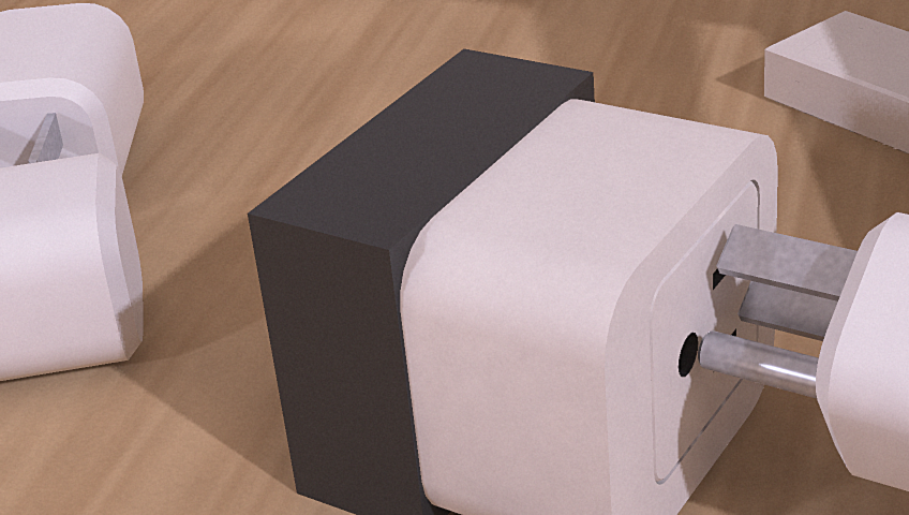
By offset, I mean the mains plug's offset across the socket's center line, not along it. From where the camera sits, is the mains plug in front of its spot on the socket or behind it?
in front
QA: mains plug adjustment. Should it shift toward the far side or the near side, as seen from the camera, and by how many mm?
Far side, 1.4 mm
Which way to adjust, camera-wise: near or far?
Far.
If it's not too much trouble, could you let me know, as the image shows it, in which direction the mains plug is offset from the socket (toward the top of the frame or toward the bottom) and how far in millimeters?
Toward the top of the frame, 3.2 mm
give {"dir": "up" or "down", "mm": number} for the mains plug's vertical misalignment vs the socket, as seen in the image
{"dir": "up", "mm": 3.2}
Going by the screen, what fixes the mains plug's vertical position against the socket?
Bring it lower
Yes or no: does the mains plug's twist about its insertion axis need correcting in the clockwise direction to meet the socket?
Yes
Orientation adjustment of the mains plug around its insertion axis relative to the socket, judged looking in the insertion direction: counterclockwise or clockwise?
clockwise
